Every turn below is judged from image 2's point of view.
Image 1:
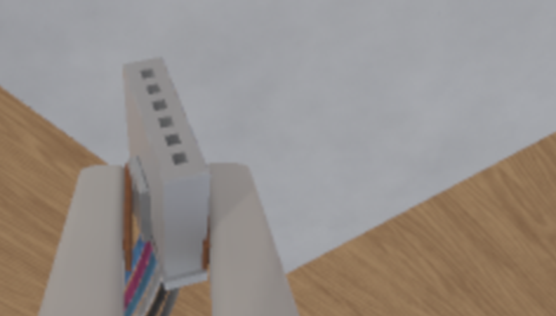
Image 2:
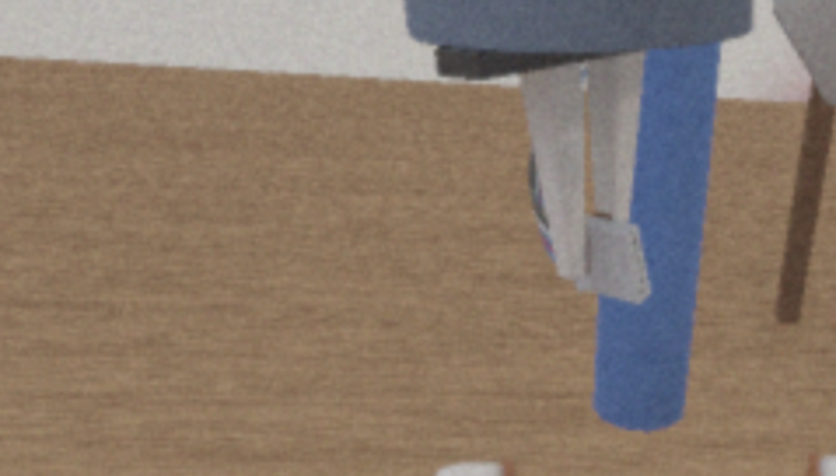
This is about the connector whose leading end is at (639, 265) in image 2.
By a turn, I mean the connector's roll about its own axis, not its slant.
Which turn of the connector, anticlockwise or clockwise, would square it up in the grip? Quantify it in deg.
Clockwise, 14°
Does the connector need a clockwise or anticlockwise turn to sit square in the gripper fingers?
Clockwise
